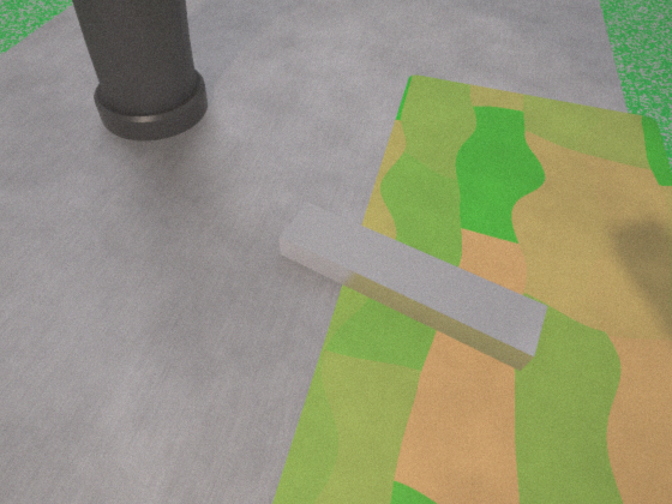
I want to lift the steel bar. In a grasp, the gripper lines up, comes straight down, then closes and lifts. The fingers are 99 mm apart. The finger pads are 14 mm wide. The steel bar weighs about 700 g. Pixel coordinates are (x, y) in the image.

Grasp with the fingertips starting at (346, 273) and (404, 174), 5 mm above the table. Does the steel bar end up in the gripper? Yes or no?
No
